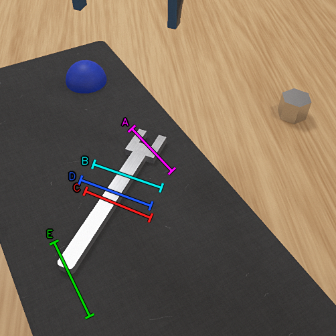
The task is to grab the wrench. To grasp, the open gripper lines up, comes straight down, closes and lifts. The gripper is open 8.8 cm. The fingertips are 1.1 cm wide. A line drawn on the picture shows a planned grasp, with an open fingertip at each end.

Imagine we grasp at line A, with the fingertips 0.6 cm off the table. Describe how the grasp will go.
It swings in the fingers, since they grip too far from its center of mass.
